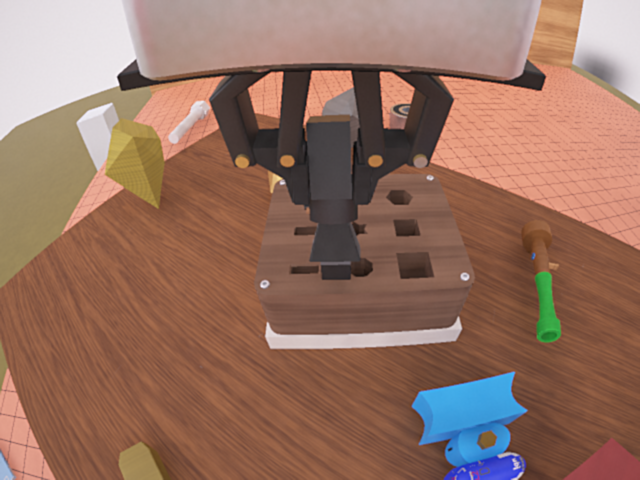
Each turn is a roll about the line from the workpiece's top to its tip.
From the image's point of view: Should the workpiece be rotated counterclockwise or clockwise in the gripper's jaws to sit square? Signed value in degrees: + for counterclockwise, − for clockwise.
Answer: 3
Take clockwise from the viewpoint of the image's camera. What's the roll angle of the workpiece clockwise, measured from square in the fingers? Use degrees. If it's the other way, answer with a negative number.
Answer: 3
